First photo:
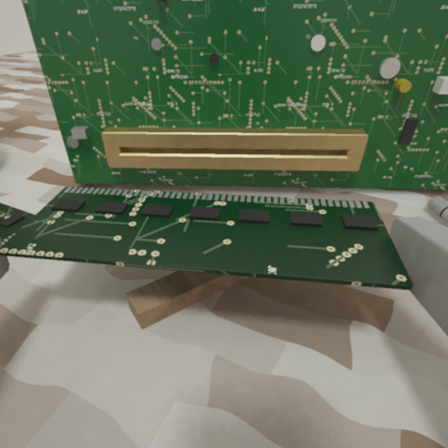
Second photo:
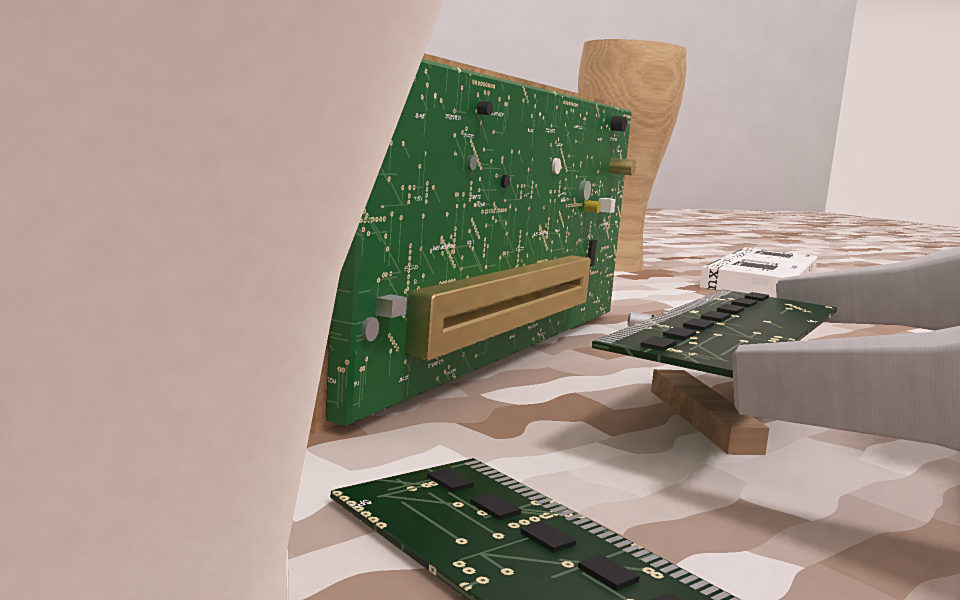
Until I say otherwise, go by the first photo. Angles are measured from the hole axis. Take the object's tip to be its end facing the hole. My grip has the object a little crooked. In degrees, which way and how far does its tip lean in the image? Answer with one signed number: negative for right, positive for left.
-5°
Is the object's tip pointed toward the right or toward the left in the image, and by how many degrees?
Toward the right, 5°
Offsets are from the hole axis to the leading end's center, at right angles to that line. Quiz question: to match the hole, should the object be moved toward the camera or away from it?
Away from it
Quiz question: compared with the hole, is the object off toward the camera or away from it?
Toward it
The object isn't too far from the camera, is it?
No, it isn't.
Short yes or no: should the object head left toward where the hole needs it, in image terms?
No
